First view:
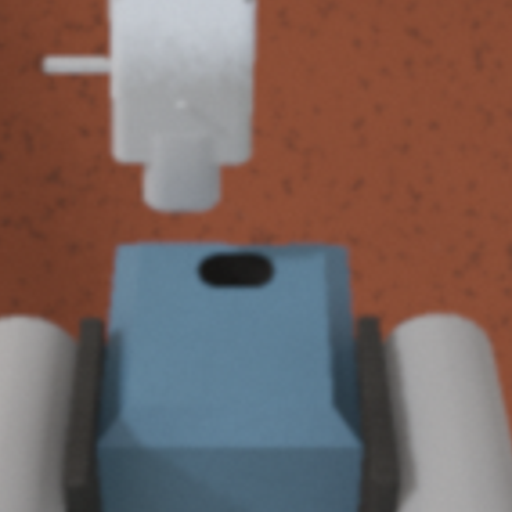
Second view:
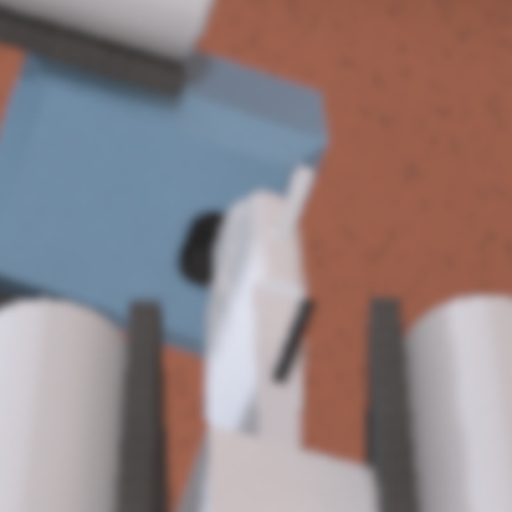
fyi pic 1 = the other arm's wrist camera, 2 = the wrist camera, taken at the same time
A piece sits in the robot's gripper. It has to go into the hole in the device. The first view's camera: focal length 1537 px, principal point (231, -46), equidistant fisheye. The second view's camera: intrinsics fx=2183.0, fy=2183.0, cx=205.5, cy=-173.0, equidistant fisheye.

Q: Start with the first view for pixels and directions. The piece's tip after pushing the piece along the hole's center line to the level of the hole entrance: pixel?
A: (183, 258)
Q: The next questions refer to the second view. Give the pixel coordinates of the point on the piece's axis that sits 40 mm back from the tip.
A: (262, 488)
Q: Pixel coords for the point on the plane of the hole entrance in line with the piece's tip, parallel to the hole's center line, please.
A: (249, 204)
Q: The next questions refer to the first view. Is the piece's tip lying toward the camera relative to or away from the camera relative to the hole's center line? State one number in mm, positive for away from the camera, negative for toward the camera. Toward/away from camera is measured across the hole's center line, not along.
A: 2
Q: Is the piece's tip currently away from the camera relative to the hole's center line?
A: Yes
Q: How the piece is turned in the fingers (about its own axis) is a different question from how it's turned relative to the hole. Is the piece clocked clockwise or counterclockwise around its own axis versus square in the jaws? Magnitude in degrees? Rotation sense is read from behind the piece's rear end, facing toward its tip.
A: Clockwise, 19°
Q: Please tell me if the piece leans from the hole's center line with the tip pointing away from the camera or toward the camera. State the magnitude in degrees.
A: Toward, 1°
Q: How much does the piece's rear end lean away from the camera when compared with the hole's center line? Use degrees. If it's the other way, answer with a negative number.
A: 1
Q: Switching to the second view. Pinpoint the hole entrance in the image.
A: (211, 249)
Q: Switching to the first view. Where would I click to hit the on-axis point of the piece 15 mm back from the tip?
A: (182, 53)
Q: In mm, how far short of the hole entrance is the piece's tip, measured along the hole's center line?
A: 7 mm
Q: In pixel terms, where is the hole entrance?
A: (236, 270)
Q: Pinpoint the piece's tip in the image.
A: (181, 195)
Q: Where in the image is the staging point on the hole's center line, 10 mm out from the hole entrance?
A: (235, 184)
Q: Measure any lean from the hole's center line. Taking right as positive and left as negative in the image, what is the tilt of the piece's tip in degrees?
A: -2°
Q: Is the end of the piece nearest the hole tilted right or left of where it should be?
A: left
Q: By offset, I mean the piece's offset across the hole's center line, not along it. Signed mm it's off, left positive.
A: 5 mm
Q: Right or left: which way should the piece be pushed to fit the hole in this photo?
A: It should be pushed to the right.
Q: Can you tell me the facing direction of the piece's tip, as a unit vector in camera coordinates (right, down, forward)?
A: [-0.02, 0.88, 0.48]
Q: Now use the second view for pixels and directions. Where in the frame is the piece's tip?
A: (250, 237)
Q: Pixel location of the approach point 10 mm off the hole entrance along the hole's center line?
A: (210, 296)
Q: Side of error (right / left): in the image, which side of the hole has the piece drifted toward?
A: Right
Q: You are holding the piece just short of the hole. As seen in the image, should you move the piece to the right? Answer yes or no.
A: No
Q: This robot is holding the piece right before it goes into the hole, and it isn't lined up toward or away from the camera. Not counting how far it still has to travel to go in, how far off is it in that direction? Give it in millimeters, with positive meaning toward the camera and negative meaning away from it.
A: +4 mm
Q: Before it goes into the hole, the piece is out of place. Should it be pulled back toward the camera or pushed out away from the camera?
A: Pushed out
